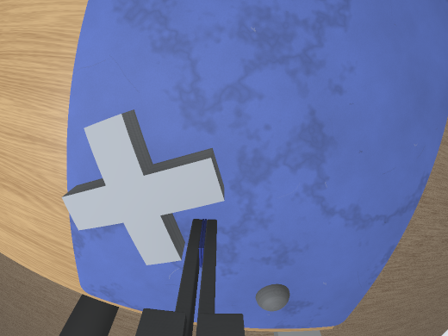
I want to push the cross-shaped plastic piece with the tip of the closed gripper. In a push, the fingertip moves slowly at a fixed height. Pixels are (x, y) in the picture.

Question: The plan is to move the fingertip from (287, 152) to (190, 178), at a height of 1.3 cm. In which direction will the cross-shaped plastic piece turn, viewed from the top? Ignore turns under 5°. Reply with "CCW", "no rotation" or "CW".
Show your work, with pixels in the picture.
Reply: In the picture, it goes mostly left.
The center of mass is at (137, 193).
The push's line passes through the center of mass.
Pushing left, through the center of mass, slides it with almost no turn.
Answer: no rotation
